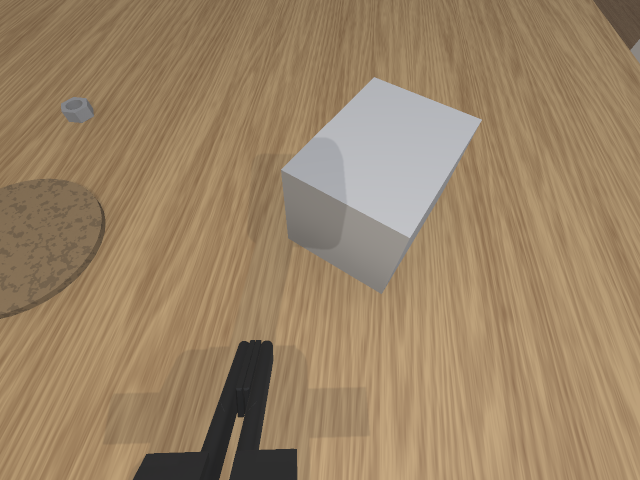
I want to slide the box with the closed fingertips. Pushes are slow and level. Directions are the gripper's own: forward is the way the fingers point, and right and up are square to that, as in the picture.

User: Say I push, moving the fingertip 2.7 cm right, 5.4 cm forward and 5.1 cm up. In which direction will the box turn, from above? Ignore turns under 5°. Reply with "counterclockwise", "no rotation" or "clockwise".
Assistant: clockwise
